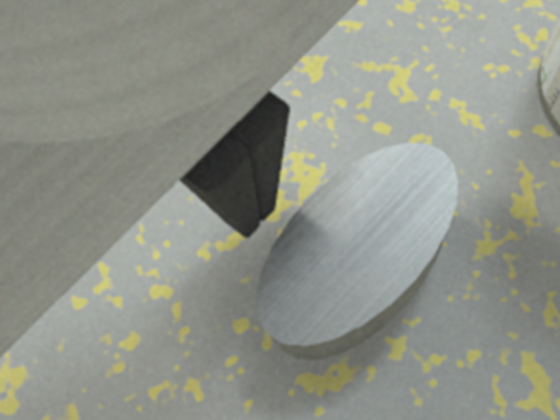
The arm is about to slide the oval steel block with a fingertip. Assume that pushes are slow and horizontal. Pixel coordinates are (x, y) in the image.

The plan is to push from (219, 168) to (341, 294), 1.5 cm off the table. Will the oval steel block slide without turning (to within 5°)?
No
